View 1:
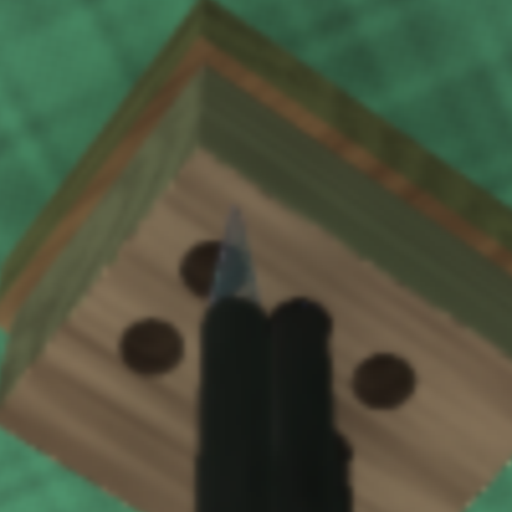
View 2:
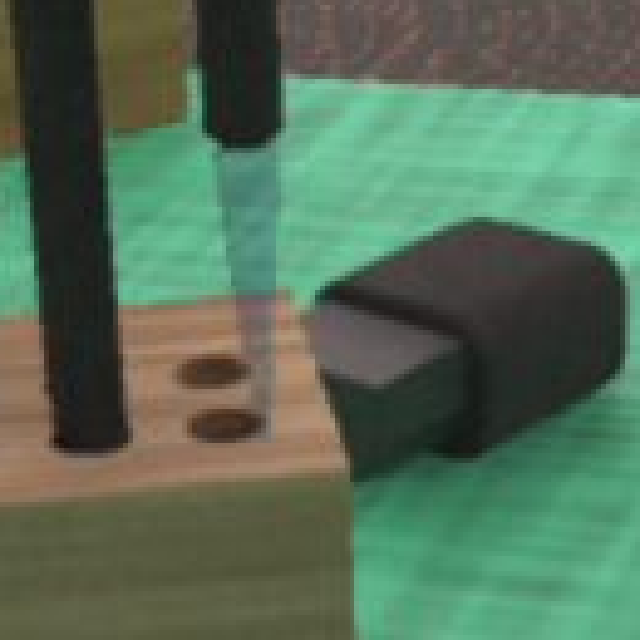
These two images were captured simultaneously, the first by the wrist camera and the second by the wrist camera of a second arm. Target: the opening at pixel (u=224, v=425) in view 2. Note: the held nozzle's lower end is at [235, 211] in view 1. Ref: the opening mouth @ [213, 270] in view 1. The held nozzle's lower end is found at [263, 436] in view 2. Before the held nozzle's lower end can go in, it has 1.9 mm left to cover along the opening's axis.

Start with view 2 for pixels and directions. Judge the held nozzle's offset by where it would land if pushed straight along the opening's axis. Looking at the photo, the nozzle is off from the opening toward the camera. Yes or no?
Yes

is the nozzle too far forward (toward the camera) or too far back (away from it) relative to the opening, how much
too far forward, 7.0 mm

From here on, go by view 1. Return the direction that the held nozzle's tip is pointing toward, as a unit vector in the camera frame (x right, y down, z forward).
[-0.01, -0.48, 0.88]

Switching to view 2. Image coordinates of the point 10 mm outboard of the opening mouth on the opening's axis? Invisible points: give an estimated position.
[217, 305]

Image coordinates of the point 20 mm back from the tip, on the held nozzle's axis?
[247, 184]

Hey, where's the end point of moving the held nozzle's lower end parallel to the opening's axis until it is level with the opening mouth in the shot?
[265, 459]

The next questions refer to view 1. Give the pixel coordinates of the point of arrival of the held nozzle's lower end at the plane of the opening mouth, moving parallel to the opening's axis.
[235, 203]
